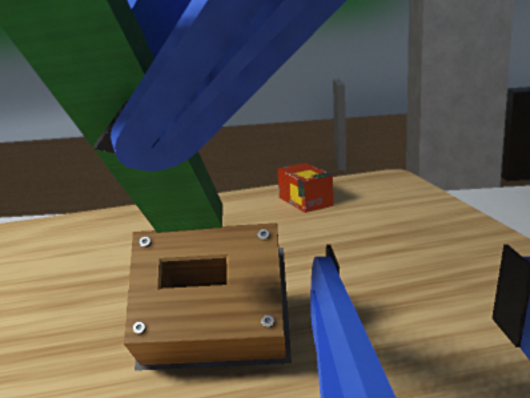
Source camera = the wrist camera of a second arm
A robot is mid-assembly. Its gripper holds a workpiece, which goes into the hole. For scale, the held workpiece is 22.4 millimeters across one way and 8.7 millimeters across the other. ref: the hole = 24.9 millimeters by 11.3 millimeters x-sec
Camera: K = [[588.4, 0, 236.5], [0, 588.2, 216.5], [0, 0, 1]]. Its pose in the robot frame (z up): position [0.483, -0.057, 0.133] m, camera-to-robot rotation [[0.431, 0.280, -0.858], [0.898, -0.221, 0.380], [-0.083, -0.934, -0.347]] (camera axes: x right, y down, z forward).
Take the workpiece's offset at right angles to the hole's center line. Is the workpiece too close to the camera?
No.
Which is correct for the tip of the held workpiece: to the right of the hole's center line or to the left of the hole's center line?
Right
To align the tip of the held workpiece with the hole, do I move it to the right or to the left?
Left
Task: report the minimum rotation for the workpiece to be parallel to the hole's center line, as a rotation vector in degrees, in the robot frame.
[-6, -1, 4]
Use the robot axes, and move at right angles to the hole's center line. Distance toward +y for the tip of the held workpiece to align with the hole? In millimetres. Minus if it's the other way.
-4.9
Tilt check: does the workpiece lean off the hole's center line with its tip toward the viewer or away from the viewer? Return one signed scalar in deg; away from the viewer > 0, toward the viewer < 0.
+2
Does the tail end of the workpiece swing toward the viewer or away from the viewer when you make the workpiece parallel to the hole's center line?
Away
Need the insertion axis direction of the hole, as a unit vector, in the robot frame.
[-0.55, 0.29, -0.78]
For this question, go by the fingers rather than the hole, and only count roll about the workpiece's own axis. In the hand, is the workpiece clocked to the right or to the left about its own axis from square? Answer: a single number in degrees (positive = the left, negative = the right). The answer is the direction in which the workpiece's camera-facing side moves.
+21
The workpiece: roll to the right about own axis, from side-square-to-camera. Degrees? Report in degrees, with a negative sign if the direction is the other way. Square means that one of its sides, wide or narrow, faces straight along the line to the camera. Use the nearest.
-30
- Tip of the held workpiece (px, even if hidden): [190, 220]
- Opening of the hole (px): [193, 271]
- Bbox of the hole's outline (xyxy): [160, 256, 226, 287]
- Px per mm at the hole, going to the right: 2.7
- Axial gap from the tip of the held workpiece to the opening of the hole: 30.8 mm
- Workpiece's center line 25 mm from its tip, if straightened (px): [177, 177]
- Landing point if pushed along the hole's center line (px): [203, 261]
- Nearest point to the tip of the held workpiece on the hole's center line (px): [179, 232]
